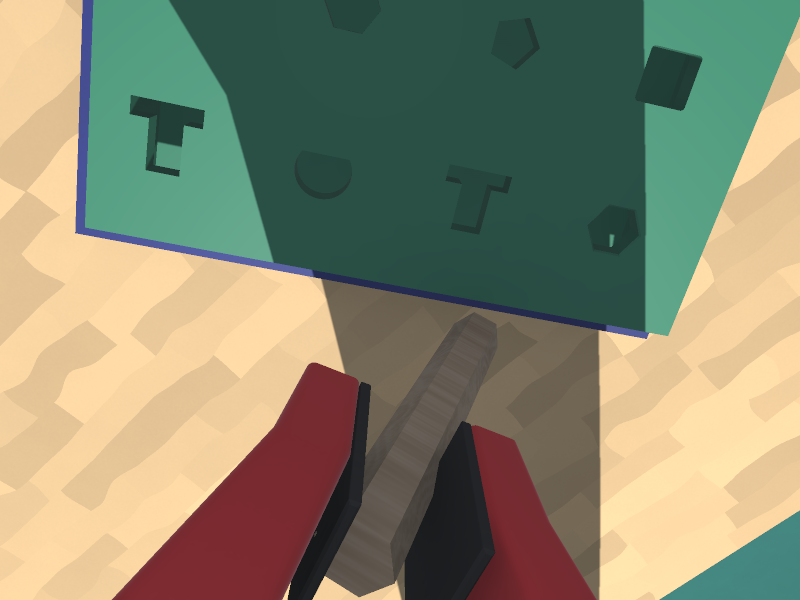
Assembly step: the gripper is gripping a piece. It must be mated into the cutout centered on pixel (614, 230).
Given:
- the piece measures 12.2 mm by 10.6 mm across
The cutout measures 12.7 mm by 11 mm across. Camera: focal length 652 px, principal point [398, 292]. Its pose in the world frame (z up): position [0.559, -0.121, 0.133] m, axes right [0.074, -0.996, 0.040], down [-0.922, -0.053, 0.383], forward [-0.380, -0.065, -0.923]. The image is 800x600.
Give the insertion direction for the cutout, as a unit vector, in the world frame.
[0.00, 0.00, -1.00]
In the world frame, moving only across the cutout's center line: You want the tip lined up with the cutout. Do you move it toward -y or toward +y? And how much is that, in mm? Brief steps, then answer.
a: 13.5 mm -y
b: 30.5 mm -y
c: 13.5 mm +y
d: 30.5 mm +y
Move to the right ≈ 32.3 mm, along [0.07, -1.00, 0.00]
Move toward the bottom of the picture ≈ -25.9 mm, along [-1.00, -0.07, 0.00]
y: 32.3 × -1.0 + -25.9 × -0.07 = -30.5 mm
Answer: b
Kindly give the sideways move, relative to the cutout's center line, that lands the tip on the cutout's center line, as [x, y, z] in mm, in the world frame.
[28.2, -30.3, 0.0]
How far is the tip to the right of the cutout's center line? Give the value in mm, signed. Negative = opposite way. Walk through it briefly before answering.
Tip at [475, 335], cutout at [614, 230]
Gap along the axis ≈ 2.2 mm
Pushed straight in, it lands at [474, 331]
Its miss has a component of 130.9 px to the left
Scale that way ≈ 4.05 px/mm
Offset = 130.9 / 4.05 = 32.3 mm
Answer: -32.3
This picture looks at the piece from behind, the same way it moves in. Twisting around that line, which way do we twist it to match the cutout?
Counterclockwise.
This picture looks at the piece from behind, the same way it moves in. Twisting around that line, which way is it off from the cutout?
Clockwise.
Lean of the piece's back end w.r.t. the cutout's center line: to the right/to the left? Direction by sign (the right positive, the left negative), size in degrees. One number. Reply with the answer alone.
-20
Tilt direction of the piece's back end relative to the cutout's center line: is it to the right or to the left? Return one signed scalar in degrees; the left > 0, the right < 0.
20
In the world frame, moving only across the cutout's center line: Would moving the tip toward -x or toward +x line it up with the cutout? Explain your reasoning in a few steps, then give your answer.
Move to the right ≈ 32.3 mm, along [0.07, -1.00, 0.00]
Move toward the bottom of the picture ≈ -25.9 mm, along [-1.00, -0.07, 0.00]
x: 32.3 × 0.07 + -25.9 × -1.0 = 28.2 mm
Answer: +x
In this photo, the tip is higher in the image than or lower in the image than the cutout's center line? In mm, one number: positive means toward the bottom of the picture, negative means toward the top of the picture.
25.9
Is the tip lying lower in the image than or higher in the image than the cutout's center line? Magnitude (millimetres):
25.9 mm lower
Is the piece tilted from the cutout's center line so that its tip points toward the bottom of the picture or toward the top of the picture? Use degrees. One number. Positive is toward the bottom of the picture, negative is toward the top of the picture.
5
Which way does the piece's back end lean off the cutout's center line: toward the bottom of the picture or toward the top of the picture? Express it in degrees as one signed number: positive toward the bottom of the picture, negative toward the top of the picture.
-5
